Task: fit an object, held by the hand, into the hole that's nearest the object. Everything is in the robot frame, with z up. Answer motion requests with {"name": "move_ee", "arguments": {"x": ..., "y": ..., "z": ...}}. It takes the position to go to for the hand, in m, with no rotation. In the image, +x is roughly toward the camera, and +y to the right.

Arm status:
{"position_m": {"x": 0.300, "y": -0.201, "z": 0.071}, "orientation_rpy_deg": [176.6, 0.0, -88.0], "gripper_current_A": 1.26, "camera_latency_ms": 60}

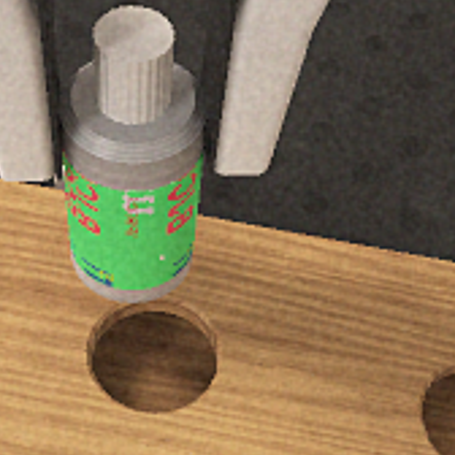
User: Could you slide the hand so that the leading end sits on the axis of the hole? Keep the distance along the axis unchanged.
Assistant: {"name": "move_ee", "arguments": {"x": 0.312, "y": -0.197, "z": 0.071}}
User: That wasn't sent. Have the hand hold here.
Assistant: {"name": "move_ee", "arguments": {"x": 0.300, "y": -0.201, "z": 0.071}}
